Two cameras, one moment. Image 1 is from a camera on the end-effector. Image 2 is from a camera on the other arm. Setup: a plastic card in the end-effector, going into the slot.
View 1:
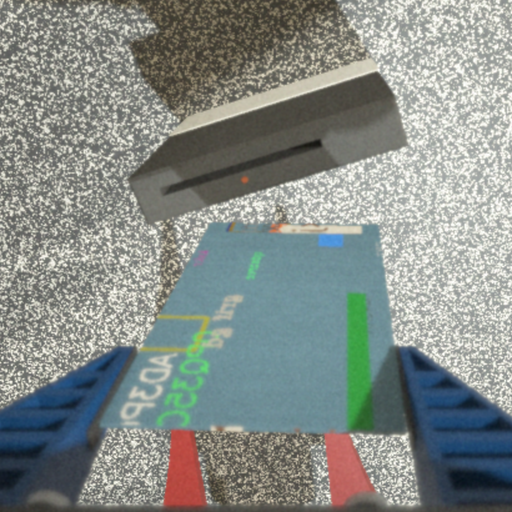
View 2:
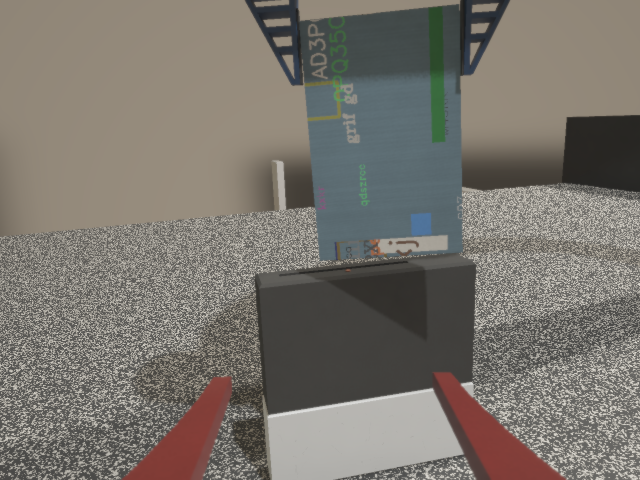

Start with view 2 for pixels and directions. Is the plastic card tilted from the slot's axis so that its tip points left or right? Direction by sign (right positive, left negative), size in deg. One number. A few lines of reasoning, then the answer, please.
Tip at (390, 256)
50 mm back along its center line: (383, 121)
If it were straight, that would be at (389, 121)
The difference has a component of 5.8 px left
At about 2.83 px/mm, that's 5.8 / 2.83 = 2.0 mm
Its rear end leans asin(2.0 / 50) = 2° that way, so its tip points right
Answer: 2

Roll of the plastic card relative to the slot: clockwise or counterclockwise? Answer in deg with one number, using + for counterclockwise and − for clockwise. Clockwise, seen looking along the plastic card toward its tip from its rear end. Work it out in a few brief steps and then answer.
Across its tip, its midline runs from (323, 260) to (458, 252)
Matched to the slot, that would run from (325, 266) to (451, 247)
So it's rolled about 18° clockwise
Answer: -18

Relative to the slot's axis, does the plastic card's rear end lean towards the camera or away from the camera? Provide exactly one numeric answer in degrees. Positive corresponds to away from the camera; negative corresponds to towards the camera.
-1

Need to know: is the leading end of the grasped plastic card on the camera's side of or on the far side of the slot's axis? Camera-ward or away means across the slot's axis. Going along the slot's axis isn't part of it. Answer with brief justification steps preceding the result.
View 2: tip at (390, 256), slot at (345, 268)
View 1: tip at (294, 224), slot at (240, 167)
Let g be the gap along the axis, d the offset away from view 2's camera, and s the offset to the right in view 2
s ≈ 17.9 mm
In view 2 it looks 4.0 mm out along the axis: 0.96 g + 0.28 d - 0.01 s = 4.0
In view 1 it looks 9.7 mm out along the axis: 0.34 g - 0.85 d - 0.4 s = 9.7
Solving: g = 9.1 mm, d = -16.2 mm
Answer: camera's side
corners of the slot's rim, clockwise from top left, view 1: (159, 188), (320, 138), (323, 146), (162, 196)
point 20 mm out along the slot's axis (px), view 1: (230, 189)
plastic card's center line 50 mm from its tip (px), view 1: (275, 313)
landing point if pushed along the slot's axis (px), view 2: (390, 279)
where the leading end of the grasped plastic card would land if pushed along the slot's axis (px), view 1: (295, 213)
